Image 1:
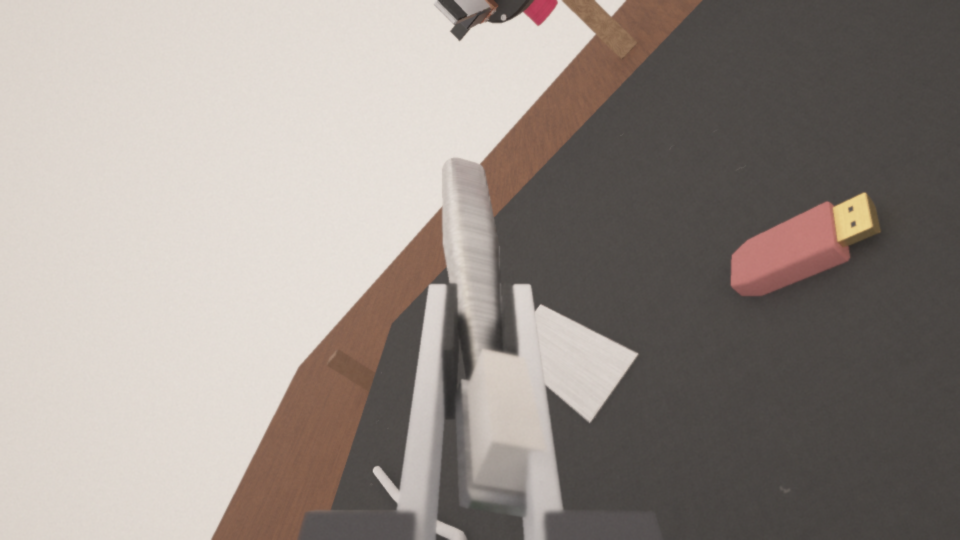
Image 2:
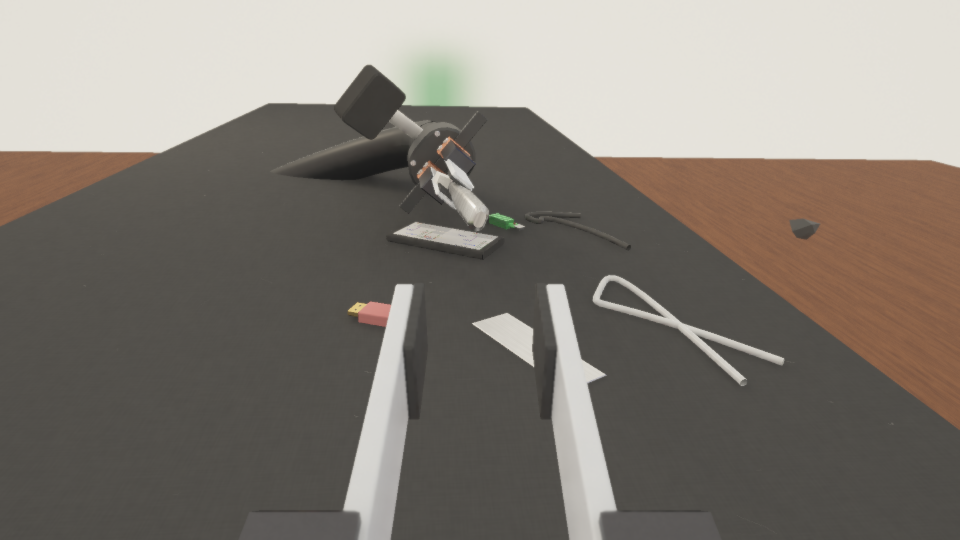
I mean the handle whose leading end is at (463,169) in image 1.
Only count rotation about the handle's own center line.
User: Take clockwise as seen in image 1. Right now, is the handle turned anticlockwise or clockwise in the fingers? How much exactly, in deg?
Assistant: 18 degrees clockwise
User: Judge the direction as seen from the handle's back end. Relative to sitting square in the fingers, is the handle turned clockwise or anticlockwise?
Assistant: Clockwise
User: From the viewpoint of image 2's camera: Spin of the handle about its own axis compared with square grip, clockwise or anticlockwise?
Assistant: Anticlockwise
